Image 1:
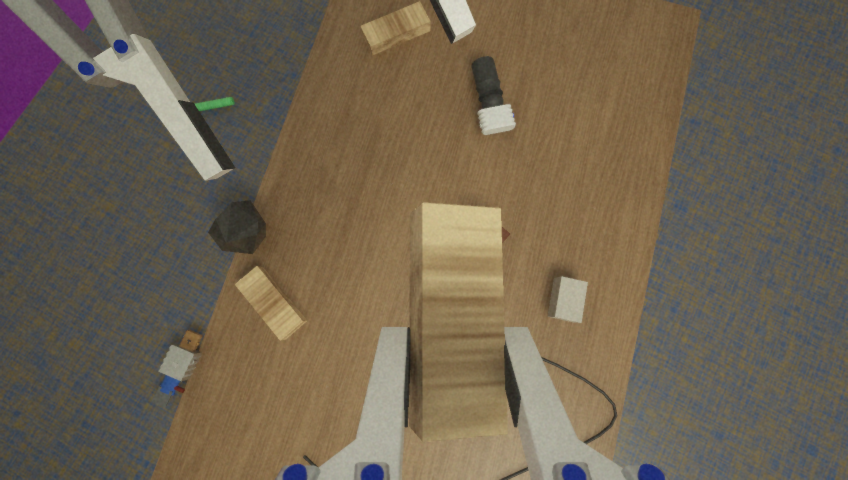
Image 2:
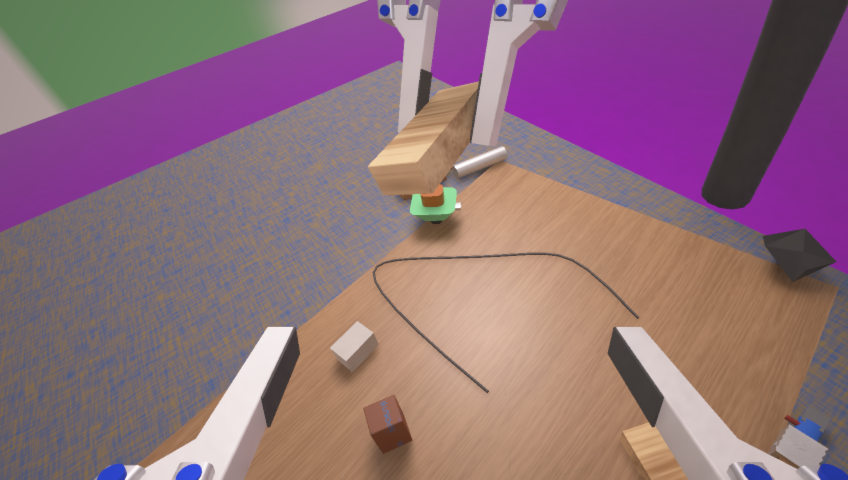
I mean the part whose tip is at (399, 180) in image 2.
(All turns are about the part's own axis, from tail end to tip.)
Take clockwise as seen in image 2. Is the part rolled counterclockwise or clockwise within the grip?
Counterclockwise

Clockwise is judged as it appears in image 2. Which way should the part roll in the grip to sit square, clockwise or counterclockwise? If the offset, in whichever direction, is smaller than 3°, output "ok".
Clockwise
